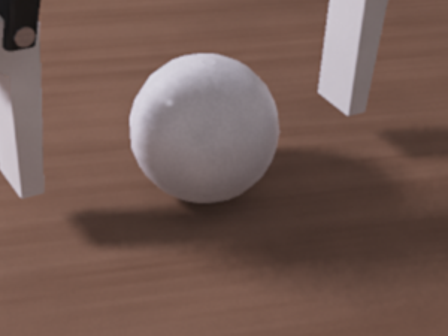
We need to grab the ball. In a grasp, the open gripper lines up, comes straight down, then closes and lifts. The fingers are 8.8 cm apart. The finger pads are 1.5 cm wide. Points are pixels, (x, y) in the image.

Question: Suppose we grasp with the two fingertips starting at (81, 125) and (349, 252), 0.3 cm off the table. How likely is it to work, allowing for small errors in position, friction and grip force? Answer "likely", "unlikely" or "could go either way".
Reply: likely
